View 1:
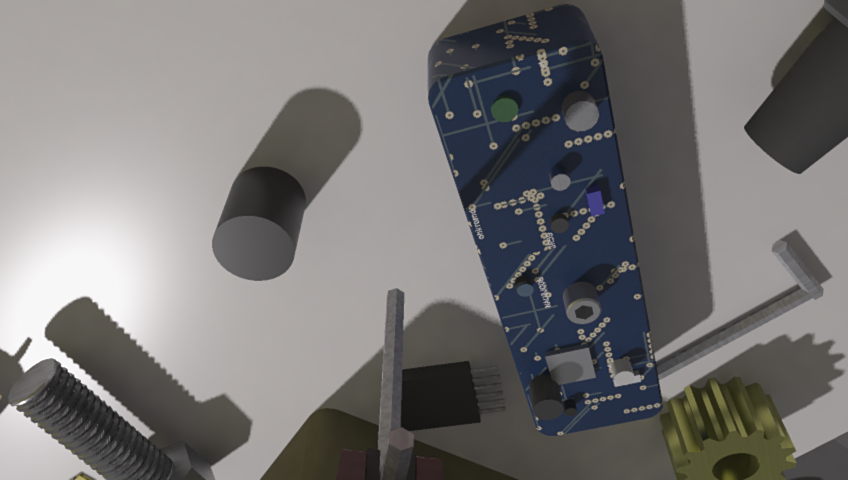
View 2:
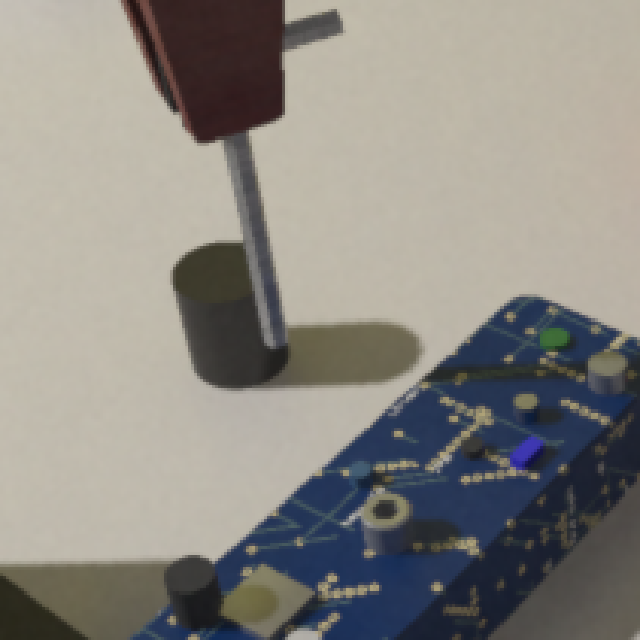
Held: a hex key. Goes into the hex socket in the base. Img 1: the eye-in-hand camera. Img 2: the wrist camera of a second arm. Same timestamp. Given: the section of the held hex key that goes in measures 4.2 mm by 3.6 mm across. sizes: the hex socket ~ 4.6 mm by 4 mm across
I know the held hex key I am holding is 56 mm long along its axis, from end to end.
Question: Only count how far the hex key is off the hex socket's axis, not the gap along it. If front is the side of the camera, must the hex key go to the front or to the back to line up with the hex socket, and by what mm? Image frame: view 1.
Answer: To the back, 13 mm.
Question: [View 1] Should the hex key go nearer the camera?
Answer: No
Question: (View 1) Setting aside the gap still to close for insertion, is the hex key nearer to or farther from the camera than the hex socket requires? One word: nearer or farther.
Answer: nearer
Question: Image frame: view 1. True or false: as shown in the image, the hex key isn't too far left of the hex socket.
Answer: False
